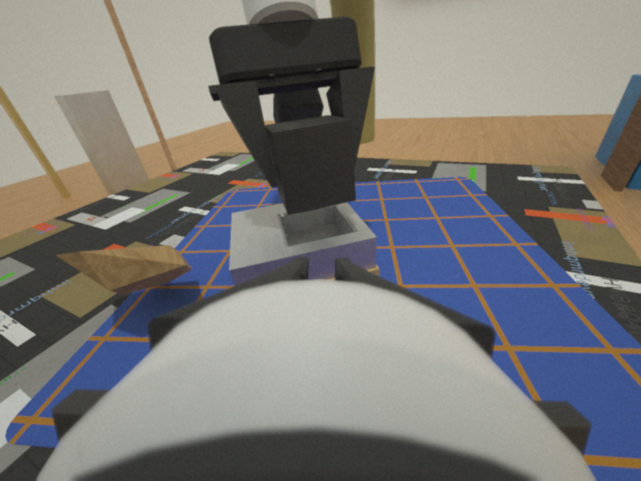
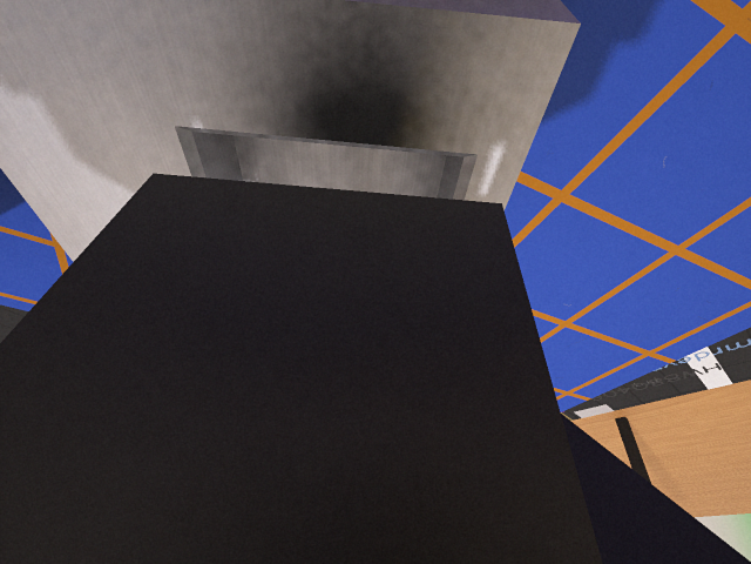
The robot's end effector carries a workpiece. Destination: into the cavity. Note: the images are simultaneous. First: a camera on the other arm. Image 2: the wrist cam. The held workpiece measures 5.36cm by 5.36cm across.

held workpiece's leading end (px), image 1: (314, 196)
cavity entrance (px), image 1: (314, 222)
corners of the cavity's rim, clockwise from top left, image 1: (279, 214), (335, 203), (355, 230), (288, 245)
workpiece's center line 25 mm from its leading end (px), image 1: (310, 166)
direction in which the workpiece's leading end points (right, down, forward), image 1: [0.12, 0.86, 0.50]
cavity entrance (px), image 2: (330, 248)
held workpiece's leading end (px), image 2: (331, 302)
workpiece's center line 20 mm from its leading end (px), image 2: (314, 392)
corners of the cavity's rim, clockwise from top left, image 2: (187, 136), (465, 162), (421, 320), (242, 304)
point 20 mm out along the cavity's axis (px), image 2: (317, 313)
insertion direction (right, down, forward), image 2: [0.06, -0.76, 0.65]
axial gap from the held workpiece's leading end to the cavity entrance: 20.7 mm
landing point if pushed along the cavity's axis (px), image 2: (343, 233)
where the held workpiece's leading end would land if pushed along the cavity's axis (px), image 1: (316, 218)
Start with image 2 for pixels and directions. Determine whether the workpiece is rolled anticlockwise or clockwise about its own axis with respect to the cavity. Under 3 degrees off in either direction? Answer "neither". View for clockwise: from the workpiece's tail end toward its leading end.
neither
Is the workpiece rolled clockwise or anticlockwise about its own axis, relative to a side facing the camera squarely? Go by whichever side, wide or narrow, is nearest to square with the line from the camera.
anticlockwise
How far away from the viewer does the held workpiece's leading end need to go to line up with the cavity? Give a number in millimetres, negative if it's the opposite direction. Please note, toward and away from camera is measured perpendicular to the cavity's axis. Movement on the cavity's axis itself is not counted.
5.9
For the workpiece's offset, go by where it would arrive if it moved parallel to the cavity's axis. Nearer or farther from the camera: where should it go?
farther
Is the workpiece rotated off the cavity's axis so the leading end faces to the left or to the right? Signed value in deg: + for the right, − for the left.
1
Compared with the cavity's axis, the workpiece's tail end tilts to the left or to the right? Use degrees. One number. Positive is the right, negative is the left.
-1
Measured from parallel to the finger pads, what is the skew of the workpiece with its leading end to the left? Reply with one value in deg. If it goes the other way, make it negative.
-1
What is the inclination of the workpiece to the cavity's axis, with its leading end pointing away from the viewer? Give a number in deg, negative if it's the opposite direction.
3
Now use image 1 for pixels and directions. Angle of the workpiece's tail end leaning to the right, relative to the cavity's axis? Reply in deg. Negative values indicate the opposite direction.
-1
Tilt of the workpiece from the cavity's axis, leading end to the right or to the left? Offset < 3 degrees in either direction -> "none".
none
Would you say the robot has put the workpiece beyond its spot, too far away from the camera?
Yes
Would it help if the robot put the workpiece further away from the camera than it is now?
No
